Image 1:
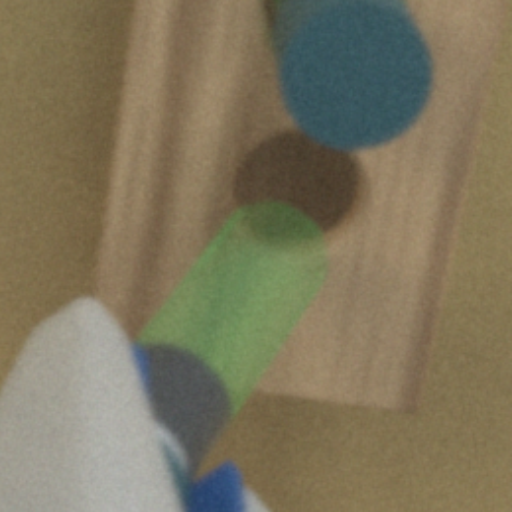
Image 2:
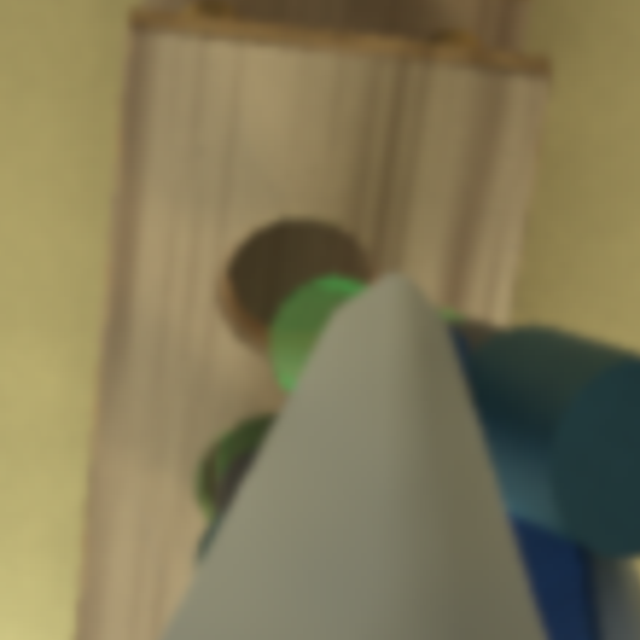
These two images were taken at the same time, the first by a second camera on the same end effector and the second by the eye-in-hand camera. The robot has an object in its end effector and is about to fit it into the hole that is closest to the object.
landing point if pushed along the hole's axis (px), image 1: [274, 204]
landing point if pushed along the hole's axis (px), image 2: [325, 278]
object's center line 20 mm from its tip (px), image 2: [454, 389]
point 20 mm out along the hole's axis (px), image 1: [312, 279]
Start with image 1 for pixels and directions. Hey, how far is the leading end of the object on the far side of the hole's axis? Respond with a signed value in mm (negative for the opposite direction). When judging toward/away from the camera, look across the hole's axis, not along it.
0
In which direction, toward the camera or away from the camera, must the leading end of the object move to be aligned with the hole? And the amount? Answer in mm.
0 mm
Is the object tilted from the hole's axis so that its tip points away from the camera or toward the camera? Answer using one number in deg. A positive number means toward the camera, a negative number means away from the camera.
+11
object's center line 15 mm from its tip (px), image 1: [203, 352]
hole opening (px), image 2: [299, 289]
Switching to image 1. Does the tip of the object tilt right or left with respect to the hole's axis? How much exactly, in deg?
right, 27 deg
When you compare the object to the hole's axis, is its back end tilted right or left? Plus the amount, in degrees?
left, 27 deg
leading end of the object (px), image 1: [279, 245]
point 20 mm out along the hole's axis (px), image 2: [293, 418]
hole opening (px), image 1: [297, 195]
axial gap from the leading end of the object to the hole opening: 10 mm
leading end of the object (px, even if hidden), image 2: [324, 339]
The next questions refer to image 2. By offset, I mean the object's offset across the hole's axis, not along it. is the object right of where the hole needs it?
yes
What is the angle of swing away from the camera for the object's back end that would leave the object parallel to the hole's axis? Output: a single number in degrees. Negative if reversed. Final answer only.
+17
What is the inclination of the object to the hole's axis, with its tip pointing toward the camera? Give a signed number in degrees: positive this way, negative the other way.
-17
